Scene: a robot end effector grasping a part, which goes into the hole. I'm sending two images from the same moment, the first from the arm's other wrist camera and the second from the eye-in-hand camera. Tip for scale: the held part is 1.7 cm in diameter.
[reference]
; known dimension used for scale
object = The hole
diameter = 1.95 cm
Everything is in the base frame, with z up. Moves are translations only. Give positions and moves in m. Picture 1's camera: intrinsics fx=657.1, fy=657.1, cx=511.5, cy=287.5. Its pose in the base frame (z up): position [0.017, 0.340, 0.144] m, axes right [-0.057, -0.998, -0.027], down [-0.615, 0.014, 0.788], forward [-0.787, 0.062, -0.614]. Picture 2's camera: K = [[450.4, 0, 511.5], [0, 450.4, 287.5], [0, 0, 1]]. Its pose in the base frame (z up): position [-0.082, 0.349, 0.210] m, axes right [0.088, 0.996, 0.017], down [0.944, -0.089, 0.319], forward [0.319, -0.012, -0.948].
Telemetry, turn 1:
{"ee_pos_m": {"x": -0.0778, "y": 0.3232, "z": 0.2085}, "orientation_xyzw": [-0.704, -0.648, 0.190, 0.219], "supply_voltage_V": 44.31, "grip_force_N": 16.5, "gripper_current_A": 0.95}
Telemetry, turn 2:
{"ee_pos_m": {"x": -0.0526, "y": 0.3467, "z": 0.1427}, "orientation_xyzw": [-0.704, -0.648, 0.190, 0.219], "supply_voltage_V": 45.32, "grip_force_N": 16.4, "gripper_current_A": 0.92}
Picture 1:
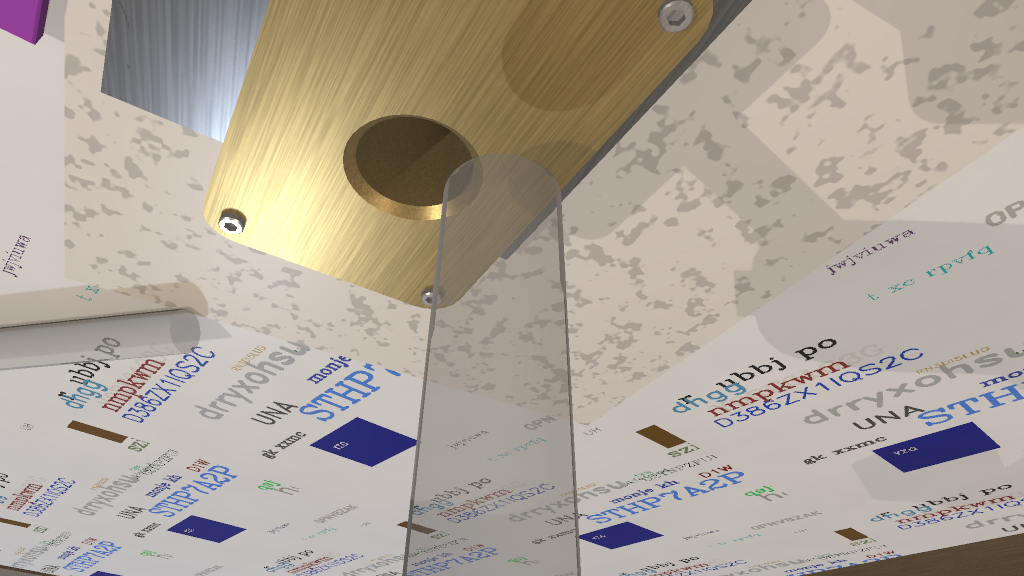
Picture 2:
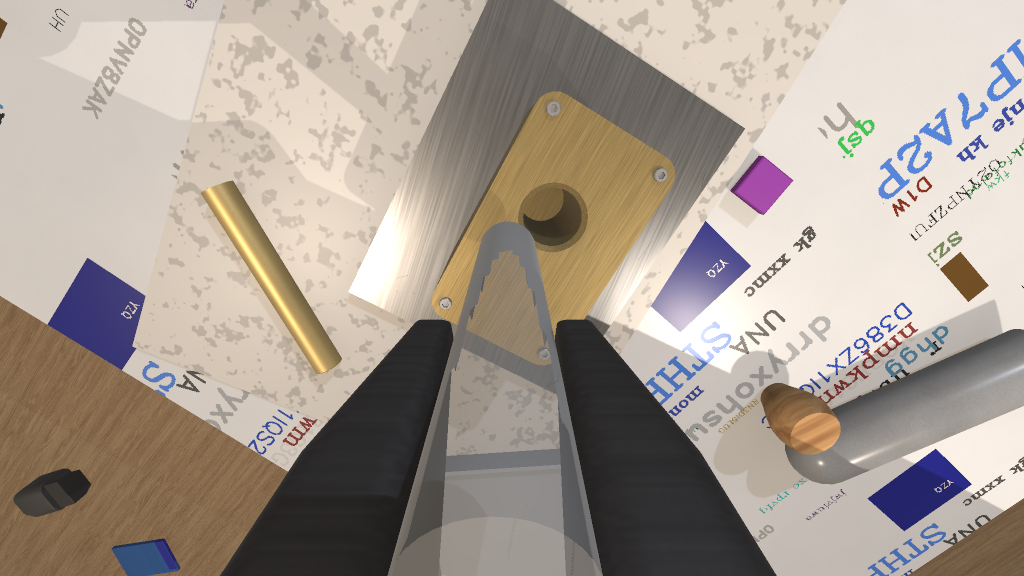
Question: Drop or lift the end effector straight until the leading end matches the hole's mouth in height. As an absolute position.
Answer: {"x": -0.0526, "y": 0.3467, "z": 0.1308}

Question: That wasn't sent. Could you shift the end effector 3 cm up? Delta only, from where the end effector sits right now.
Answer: {"x": 0.0000, "y": 0.0000, "z": 0.0300}
